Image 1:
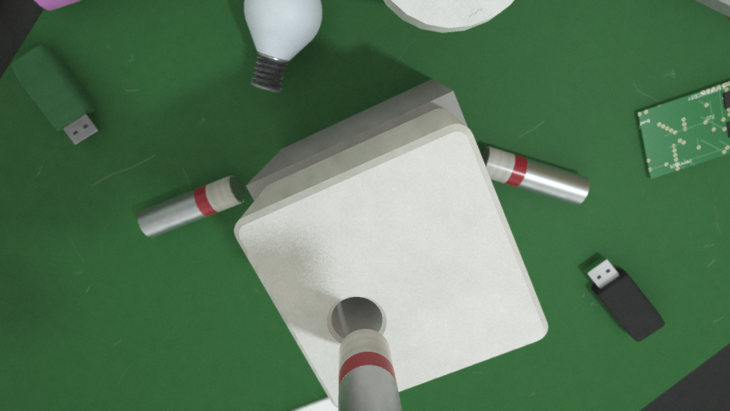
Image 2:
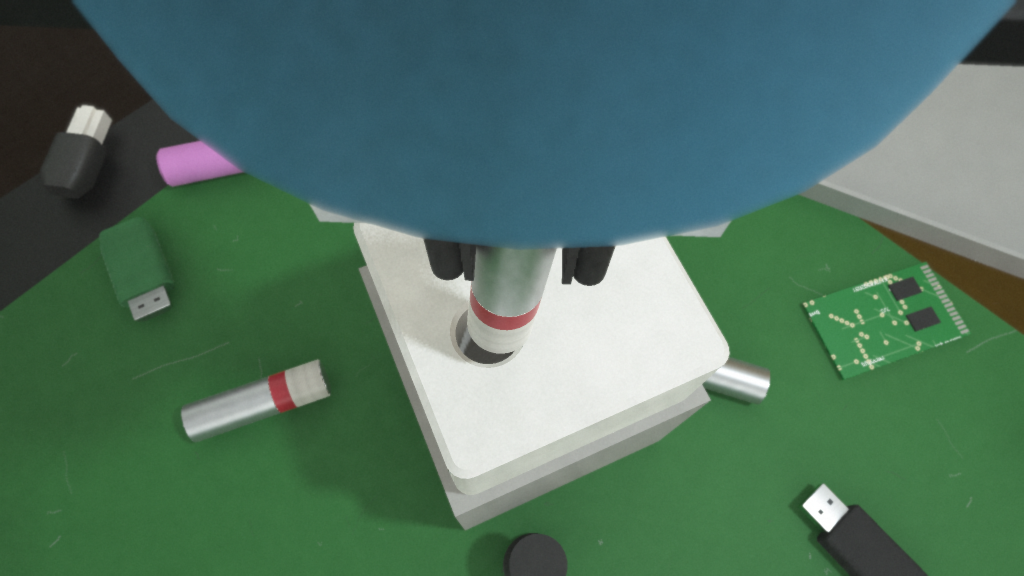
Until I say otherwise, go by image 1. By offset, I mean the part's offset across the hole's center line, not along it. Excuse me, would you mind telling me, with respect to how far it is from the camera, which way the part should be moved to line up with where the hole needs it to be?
Nearer the camera

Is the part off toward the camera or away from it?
away

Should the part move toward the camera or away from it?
toward

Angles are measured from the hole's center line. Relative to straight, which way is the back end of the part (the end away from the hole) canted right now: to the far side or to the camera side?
Camera side

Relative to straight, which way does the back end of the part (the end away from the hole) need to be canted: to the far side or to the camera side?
Far side

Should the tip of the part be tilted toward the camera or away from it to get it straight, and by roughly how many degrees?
Toward the camera, 6°

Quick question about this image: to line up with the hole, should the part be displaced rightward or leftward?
It should be displaced leftward.

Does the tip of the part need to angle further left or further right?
Further right
